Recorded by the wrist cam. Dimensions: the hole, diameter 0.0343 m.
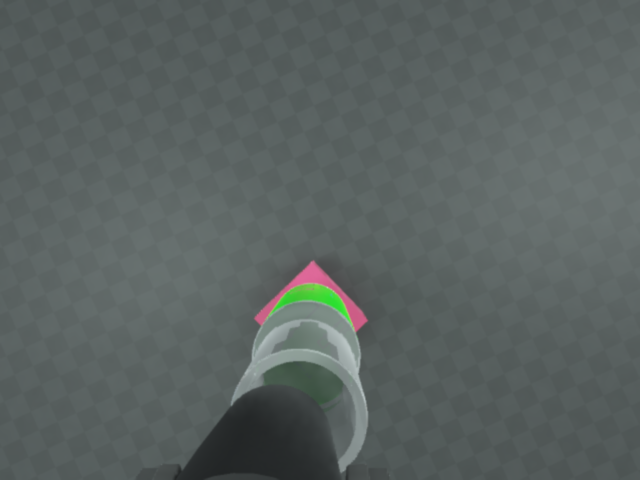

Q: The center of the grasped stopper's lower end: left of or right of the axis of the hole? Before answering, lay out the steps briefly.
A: Leading end at (275, 441), hole at (298, 418)
Gap along the axis ≈ 9.8 mm
Pushed straight in, it lands at (280, 419)
Its miss has a component of 17.9 px left
Scale that way ≈ 3.38 px/mm
Offset = 17.9 / 3.38 = 5.3 mm
Answer: Left
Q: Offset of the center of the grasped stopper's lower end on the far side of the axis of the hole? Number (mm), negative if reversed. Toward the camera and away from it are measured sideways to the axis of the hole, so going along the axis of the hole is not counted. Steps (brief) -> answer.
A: Leading end at (275, 441), hole at (298, 418)
Gap along the axis ≈ 9.8 mm
Pushed straight in, it lands at (280, 419)
Its miss has a component of 4.1 px farther from the camera
Scale that way ≈ 3.4 px/mm
Offset = 4.1 / 3.4 = 1.2 mm
Answer: 1.2
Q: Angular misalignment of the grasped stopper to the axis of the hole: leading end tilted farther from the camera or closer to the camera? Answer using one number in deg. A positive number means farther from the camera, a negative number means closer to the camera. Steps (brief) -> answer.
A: Leading end at (275, 441)
10 mm back along its center line: (268, 469)
If it were straight, that would be at (268, 469)
The difference has a component of 0.0 px closer to the camera
At about 4.37 px/mm, that's 0.0 / 4.37 = 0.0 mm
Its tail end leans asin(0.0 / 10) = 0° that way
Answer: 0
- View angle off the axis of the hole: 30°
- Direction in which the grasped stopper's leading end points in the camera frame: [0.00, 0.01, 1.00]
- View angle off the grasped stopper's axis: 34°
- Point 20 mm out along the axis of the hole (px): (292, 469)
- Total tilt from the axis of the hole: 0°
